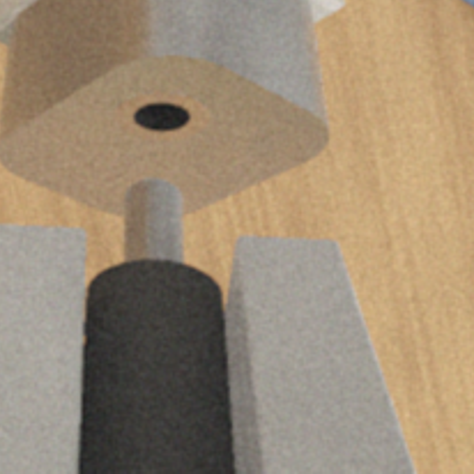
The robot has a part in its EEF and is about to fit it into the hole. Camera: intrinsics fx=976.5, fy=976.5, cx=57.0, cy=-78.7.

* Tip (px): (153, 190)
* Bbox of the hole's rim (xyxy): [132, 101, 190, 131]
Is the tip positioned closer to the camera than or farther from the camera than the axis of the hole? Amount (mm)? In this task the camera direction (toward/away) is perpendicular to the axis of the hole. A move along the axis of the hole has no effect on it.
2.3 mm closer
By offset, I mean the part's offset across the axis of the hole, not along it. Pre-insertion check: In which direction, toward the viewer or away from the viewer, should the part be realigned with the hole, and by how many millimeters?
Away from the viewer, 2.3 mm
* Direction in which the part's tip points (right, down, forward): [0.07, -0.63, 0.78]
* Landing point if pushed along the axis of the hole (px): (152, 105)
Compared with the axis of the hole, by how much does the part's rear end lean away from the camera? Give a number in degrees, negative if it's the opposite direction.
-10
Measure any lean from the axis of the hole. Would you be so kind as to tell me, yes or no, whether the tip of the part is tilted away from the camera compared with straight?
Yes
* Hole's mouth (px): (161, 116)
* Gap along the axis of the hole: 9.3 mm
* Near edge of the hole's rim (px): (161, 101)
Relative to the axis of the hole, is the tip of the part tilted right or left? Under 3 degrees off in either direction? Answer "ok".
ok
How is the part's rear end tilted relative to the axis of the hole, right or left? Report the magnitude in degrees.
0 degrees
